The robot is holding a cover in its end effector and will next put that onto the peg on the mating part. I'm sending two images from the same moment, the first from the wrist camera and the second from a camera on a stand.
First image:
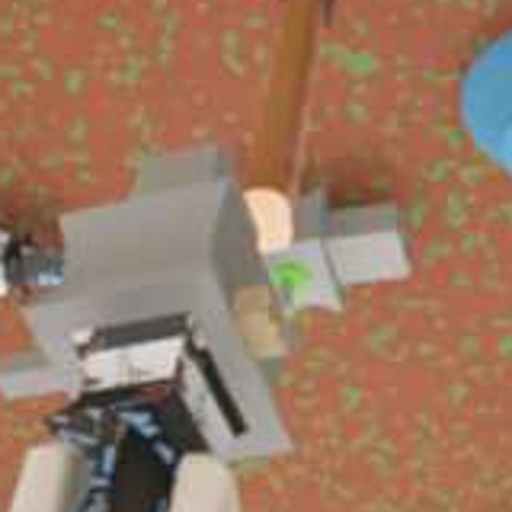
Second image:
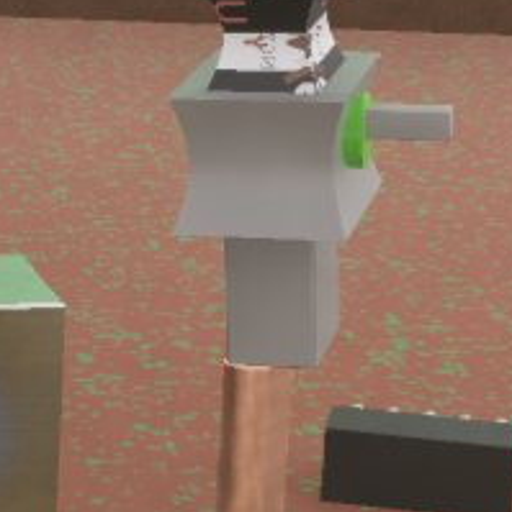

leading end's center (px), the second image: [283, 346]

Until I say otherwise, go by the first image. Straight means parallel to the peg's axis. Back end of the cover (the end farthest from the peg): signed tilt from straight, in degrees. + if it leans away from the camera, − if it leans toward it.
-6°

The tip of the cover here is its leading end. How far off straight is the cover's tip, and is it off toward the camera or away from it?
6°, away from the camera
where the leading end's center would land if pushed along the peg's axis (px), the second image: [281, 382]

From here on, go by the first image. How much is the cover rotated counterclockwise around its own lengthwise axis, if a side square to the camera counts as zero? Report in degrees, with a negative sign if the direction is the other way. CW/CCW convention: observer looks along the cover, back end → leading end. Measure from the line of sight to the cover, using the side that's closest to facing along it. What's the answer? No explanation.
31

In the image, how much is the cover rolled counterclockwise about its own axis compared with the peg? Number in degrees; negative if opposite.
16

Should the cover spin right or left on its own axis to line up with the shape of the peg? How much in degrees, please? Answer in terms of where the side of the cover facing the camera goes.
right, 16°
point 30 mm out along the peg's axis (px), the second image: [275, 110]
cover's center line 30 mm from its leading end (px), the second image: [277, 92]
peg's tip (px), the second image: [259, 358]
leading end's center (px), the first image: [202, 198]
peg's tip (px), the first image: [264, 221]
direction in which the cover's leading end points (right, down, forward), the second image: [0.05, 0.95, 0.30]

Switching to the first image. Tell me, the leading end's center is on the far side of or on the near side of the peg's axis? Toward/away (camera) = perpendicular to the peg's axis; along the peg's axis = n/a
near side

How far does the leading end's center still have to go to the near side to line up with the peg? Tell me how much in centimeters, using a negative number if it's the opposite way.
-0.53

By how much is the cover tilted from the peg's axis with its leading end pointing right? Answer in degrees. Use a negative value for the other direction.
-1
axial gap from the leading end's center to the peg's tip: 0.43 cm
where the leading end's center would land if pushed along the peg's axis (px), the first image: [208, 175]
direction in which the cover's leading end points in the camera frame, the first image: [-0.04, -0.43, 0.90]
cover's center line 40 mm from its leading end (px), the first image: [147, 444]

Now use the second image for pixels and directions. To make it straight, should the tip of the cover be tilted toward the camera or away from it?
The tip should be tilted 4° toward the camera.

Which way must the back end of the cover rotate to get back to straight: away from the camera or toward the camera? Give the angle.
Away from the camera, 4°
